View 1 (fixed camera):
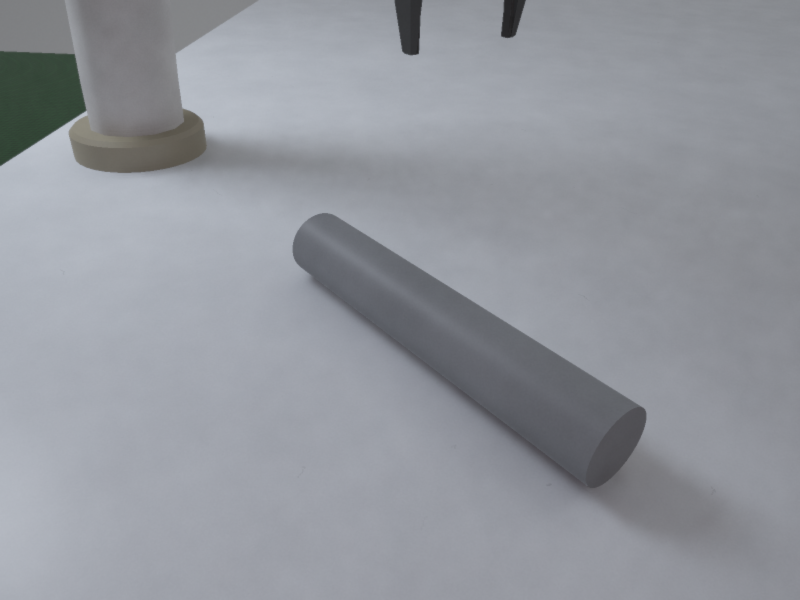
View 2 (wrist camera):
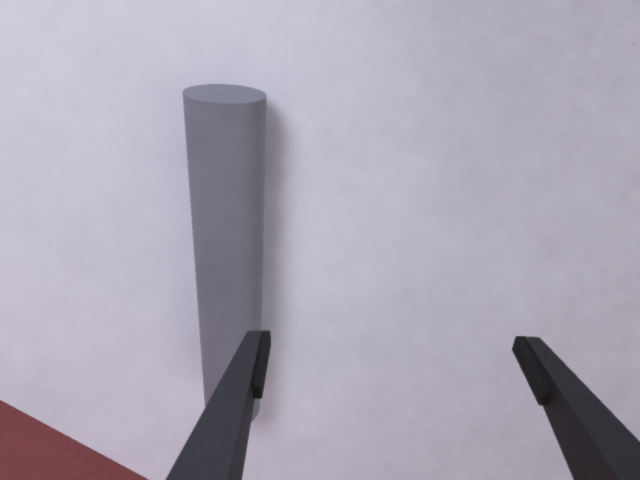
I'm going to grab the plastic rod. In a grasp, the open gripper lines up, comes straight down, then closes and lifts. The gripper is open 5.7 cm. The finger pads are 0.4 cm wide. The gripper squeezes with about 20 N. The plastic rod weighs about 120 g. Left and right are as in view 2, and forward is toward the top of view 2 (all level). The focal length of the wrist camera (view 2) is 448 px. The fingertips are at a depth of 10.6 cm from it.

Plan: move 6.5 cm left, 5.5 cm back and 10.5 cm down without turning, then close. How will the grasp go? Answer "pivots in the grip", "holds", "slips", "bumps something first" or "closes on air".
holds
